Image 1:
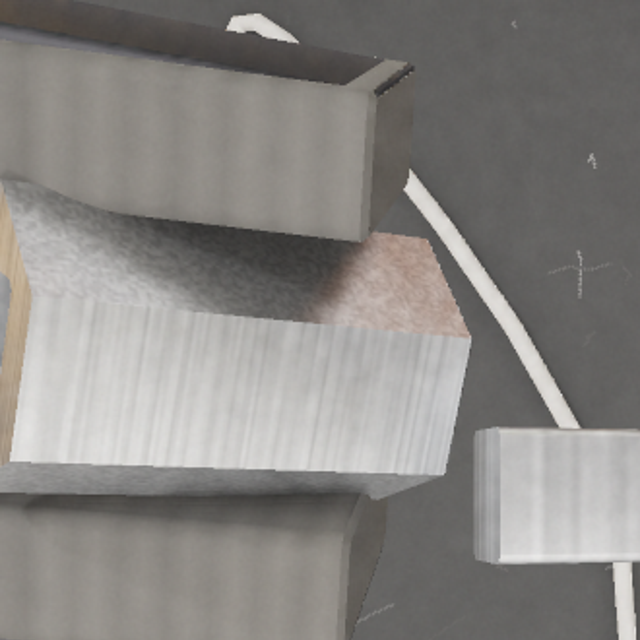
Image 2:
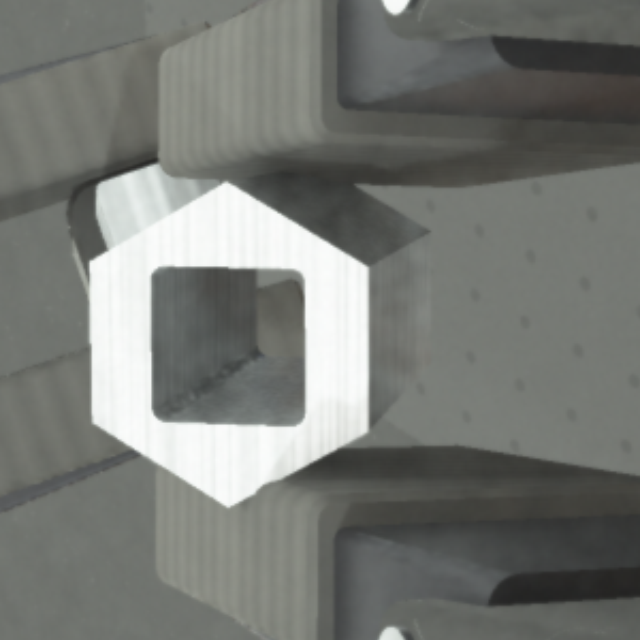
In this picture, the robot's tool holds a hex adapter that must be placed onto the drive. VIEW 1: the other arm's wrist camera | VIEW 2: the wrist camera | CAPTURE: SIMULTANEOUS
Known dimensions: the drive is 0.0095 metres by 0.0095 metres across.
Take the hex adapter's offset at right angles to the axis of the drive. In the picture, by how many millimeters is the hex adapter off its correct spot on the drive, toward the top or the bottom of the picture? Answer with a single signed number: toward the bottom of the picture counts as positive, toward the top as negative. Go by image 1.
-8.9 mm
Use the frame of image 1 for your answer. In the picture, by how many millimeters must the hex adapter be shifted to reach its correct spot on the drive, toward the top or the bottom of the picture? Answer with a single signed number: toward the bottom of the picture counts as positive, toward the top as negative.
+8.9 mm
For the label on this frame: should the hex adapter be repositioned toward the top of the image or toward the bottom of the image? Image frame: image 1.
Bottom
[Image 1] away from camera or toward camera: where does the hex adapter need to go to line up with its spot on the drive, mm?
toward camera, 9.1 mm
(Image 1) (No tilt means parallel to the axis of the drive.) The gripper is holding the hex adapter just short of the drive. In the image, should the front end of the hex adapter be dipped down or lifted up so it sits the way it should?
up
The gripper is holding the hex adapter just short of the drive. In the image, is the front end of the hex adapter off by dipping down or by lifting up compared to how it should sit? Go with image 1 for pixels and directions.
down
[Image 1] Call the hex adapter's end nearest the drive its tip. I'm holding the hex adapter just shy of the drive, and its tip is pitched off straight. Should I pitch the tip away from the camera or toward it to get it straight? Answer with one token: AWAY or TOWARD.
TOWARD
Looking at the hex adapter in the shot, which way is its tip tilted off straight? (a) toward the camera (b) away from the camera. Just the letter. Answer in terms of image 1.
b
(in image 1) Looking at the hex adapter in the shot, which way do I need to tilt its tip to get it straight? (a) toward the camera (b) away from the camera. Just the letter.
a
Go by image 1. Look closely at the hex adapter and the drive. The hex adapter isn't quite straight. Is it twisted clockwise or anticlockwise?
clockwise
